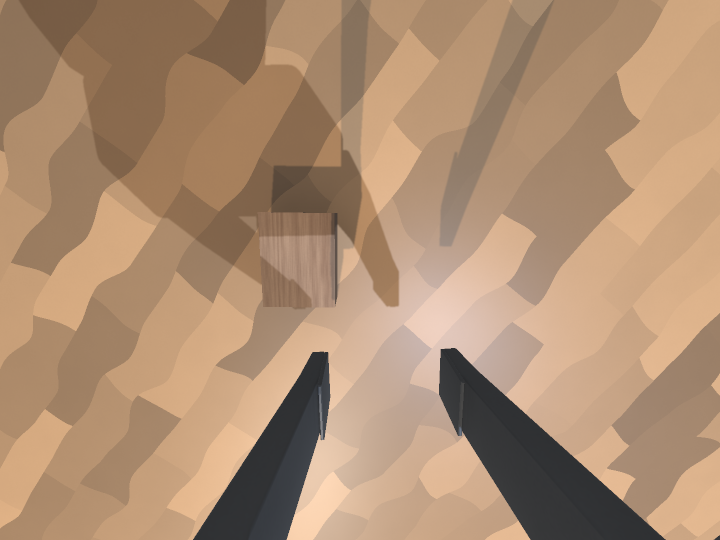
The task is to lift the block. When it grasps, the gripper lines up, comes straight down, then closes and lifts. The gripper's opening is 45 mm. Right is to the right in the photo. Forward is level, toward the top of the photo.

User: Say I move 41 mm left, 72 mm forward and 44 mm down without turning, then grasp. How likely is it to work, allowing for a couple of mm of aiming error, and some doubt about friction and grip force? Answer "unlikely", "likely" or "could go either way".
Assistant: could go either way
